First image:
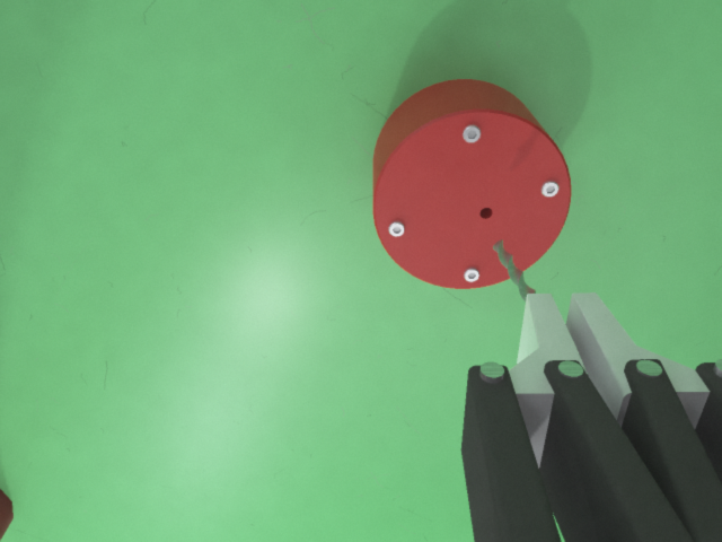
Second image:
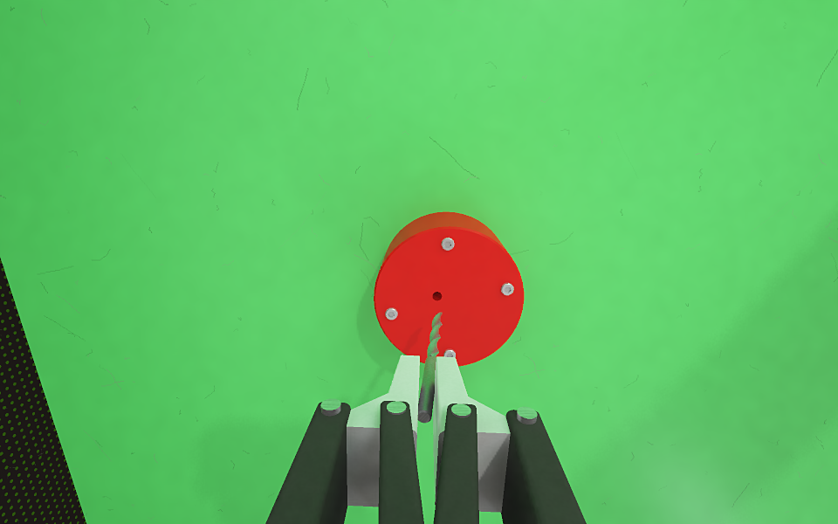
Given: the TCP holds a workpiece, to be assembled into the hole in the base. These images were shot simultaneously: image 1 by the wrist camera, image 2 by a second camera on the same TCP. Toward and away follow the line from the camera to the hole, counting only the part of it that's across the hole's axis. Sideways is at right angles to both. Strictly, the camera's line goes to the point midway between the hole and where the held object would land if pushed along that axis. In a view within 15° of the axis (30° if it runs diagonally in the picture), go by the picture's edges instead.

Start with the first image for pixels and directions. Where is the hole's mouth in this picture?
(486, 213)
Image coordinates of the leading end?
(498, 244)
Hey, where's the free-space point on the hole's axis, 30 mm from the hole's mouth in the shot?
(502, 255)
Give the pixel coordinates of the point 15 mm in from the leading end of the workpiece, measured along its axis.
(511, 266)
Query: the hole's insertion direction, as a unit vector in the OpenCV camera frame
[0.01, -0.53, 0.85]
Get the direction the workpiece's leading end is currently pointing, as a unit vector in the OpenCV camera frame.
[-0.07, -0.49, 0.87]
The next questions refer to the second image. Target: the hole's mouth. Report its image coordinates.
(437, 296)
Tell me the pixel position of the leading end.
(438, 315)
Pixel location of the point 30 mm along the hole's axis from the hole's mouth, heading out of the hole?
(438, 322)
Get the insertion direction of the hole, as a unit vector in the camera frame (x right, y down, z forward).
[0.02, -0.28, 0.96]
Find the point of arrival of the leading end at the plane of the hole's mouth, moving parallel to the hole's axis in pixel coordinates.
(437, 296)
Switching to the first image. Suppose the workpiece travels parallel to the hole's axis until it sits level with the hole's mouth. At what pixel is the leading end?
(486, 213)
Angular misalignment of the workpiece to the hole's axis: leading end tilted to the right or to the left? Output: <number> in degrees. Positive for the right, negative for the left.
-5
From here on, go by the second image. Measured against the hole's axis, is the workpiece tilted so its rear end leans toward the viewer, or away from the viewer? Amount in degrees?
2° away
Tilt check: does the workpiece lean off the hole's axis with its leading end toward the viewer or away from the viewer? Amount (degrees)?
2° toward
